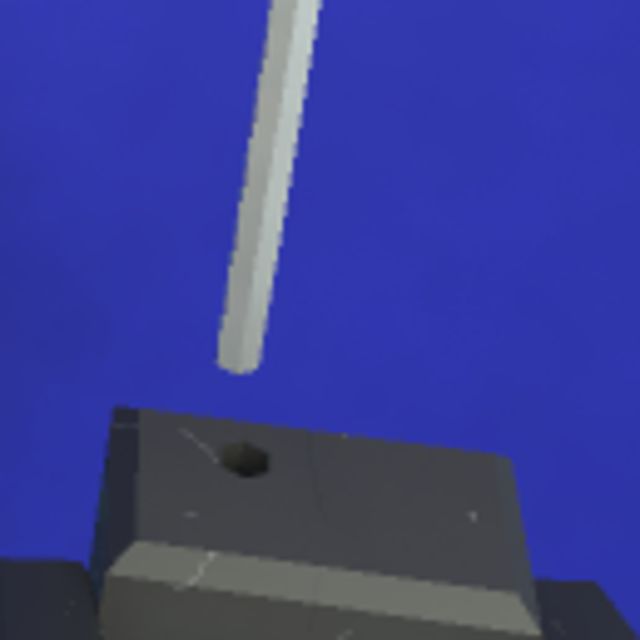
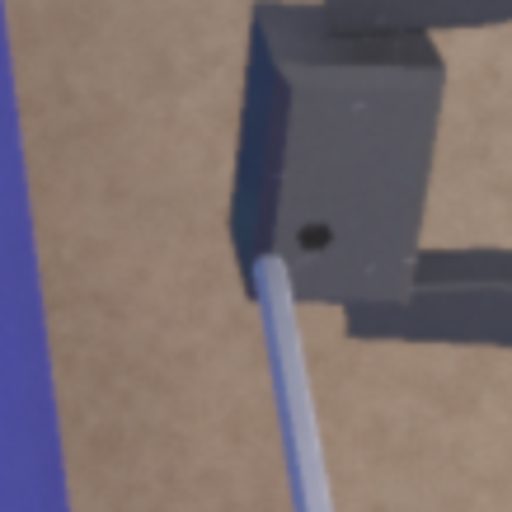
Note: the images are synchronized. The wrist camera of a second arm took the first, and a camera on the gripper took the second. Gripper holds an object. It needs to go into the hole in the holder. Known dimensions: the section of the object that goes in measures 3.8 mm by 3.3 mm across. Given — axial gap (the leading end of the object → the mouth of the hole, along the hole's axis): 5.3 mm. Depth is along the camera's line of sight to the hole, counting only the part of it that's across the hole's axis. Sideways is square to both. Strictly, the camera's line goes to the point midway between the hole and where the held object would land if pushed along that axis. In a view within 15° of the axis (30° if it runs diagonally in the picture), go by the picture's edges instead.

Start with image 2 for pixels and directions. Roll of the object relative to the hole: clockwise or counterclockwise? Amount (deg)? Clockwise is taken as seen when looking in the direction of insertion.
Unclear from this view: probably between 9 degrees clockwise and 24 degrees counterclockwise. A closer look or another angle would help.

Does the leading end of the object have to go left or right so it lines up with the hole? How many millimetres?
6.0 mm right

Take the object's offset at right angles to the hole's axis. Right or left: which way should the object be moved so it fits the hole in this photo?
right

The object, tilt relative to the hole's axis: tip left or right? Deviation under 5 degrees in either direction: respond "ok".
ok

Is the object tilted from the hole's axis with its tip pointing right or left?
right
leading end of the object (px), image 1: (236, 362)
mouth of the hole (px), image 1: (244, 459)
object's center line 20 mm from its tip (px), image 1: (269, 159)
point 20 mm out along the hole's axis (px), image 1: (284, 268)
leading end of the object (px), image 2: (269, 266)
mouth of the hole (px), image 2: (314, 237)
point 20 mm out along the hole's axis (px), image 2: (342, 323)
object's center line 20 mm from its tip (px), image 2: (285, 358)
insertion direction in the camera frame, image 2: [0.07, -0.47, 0.88]
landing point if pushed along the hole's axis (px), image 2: (263, 245)
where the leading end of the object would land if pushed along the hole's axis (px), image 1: (227, 409)
